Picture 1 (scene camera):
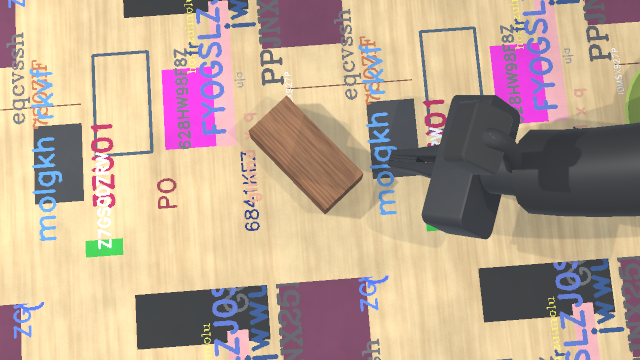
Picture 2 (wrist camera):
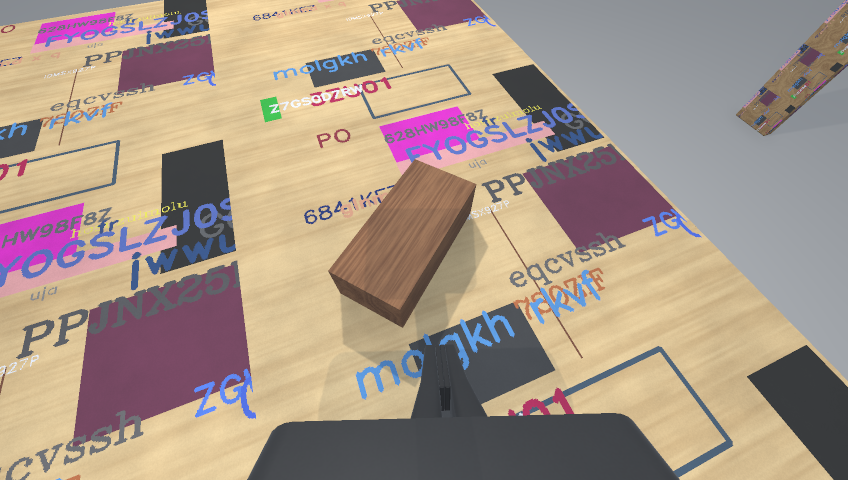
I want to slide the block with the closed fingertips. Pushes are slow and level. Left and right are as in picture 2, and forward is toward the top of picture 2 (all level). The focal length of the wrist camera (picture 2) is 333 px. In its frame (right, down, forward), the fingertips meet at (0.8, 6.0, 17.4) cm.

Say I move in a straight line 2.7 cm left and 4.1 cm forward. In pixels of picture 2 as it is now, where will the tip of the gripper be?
(392, 282)

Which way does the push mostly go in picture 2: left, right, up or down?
up

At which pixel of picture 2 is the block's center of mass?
(409, 237)

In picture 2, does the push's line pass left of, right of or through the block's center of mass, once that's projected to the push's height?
Left of it

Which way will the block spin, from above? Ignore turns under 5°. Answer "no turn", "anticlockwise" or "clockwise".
clockwise

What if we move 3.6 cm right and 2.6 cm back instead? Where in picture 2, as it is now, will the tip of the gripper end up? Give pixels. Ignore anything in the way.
(515, 410)

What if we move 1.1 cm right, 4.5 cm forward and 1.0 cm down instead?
(455, 283)

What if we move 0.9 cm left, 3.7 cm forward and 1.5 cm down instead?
(423, 299)

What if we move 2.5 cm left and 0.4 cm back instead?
(391, 362)
